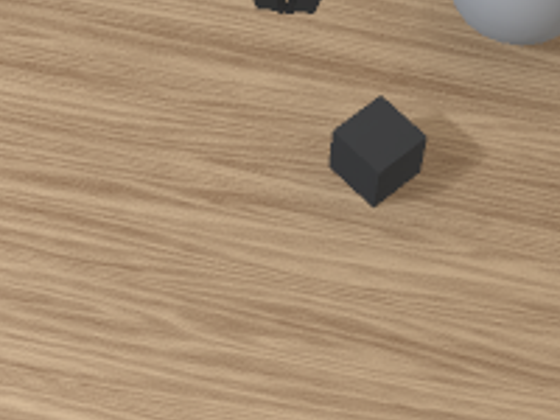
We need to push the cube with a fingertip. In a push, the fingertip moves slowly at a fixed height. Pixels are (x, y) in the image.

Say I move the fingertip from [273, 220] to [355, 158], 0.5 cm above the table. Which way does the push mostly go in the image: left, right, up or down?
right

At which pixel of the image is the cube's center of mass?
[377, 151]

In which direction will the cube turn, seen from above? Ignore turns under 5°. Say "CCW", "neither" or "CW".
CW
